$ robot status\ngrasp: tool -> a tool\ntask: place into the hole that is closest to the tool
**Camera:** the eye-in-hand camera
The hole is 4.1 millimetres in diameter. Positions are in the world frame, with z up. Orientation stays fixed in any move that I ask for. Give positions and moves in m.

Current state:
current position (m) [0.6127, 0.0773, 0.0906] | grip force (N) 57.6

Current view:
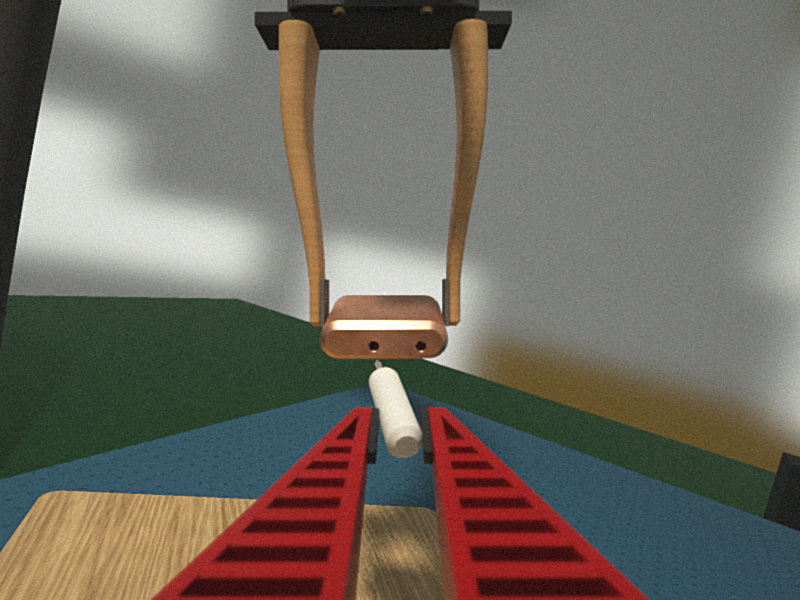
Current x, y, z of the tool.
[0.6127, 0.0773, 0.0906]
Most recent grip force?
57.6 N
